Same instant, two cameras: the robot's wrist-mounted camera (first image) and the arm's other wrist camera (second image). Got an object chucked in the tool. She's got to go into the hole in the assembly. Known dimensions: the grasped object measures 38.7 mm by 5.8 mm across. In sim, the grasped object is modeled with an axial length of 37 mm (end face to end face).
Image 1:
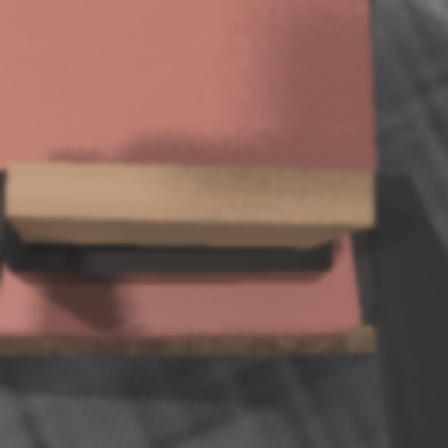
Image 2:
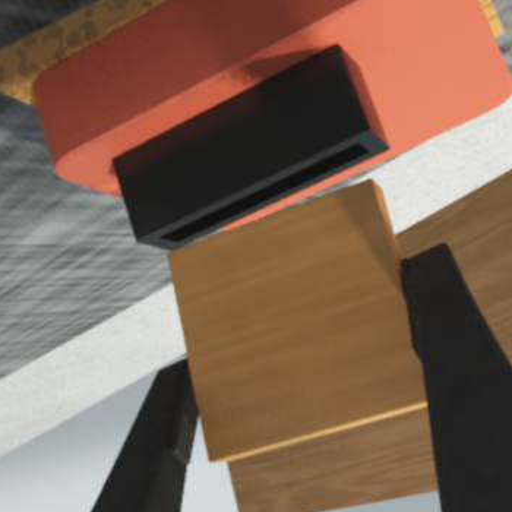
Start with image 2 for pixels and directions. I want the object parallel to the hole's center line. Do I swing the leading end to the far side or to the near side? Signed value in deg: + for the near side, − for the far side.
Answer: 2
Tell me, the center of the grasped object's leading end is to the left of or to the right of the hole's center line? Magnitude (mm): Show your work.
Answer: Leading end at (271, 220), hole at (262, 195)
Gap along the axis ≈ 4.7 mm
Pushed straight in, it lands at (263, 195)
Its miss has a component of 1.1 px right
Scale that way ≈ 5.82 px/mm
Offset = 1.1 / 5.82 = 0.2 mm
Answer: 0.2 mm right
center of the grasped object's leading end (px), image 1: (168, 223)
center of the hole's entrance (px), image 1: (169, 228)
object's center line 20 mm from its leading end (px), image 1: (180, 209)
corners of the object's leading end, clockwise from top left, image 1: (25, 197), (309, 205), (309, 247), (24, 241)
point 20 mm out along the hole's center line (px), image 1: (169, 205)
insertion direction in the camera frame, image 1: [-0.05, 0.21, 0.98]
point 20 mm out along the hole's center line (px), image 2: (299, 303)
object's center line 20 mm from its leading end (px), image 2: (298, 331)
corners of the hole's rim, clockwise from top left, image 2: (158, 237), (358, 142), (370, 152), (177, 242)
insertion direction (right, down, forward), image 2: [-0.32, -0.92, 0.20]
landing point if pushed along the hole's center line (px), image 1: (168, 228)
